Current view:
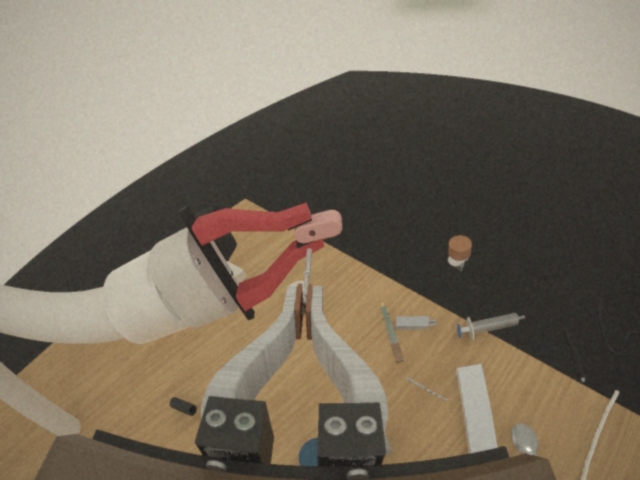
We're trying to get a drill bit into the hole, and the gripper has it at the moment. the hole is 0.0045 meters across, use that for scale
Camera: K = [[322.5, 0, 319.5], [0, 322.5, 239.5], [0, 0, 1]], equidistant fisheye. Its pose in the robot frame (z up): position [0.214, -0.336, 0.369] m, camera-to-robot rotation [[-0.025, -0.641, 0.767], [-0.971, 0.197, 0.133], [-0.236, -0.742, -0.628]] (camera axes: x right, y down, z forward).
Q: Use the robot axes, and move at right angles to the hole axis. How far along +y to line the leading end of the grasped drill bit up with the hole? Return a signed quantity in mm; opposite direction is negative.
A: 0.0
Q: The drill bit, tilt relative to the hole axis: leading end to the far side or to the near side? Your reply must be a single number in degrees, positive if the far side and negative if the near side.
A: +1
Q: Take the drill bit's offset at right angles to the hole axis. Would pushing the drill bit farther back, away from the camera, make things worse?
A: No
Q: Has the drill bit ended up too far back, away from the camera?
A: No
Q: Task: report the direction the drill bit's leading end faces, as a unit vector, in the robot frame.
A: [0.97, 0.03, -0.24]
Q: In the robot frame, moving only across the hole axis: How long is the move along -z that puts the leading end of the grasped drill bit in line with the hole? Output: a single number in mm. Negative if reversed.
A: +1.2
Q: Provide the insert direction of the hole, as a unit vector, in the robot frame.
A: [0.97, 0.00, -0.23]
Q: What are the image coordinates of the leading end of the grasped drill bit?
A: [309, 250]
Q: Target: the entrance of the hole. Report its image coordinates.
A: [312, 233]
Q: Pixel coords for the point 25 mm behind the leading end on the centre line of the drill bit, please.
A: [307, 273]
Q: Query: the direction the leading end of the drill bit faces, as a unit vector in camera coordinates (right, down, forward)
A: [0.01, -0.44, 0.90]
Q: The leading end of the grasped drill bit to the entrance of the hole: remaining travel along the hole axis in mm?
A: 24.6 mm
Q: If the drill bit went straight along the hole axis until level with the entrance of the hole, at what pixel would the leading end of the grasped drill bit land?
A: [311, 231]
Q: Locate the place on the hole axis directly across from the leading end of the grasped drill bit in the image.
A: [310, 252]
